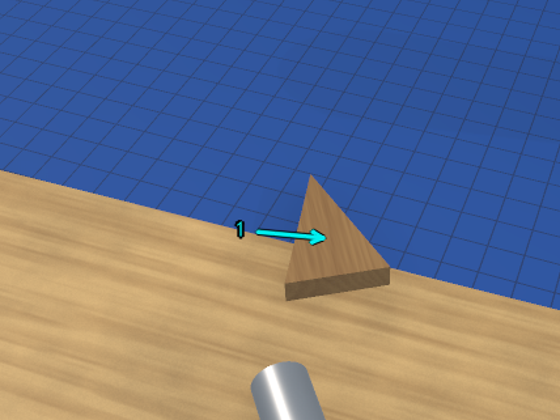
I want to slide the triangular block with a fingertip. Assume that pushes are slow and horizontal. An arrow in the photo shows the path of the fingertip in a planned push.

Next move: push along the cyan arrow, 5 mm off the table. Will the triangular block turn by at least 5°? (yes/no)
yes
